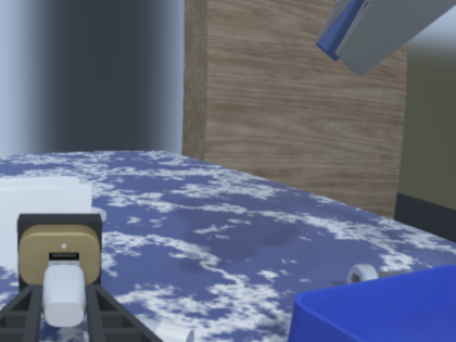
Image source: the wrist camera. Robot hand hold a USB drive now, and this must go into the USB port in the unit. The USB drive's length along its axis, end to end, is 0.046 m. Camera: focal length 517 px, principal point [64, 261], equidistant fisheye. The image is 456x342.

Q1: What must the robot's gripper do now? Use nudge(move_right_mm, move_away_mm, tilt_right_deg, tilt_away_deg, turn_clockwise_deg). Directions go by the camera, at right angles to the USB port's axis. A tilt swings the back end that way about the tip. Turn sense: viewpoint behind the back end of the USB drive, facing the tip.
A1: nudge(0.0, 0.0, 0, 0, 0)
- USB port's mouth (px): [64, 258]
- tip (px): [64, 266]
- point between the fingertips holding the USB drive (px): [64, 291]
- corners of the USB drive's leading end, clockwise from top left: [48, 260], [79, 260], [79, 271], [48, 271]
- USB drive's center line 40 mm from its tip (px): [64, 307]
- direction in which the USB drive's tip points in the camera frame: [0.00, -0.31, 0.95]
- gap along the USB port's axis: 10.1 mm
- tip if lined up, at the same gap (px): [64, 266]
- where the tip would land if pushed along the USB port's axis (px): [64, 258]
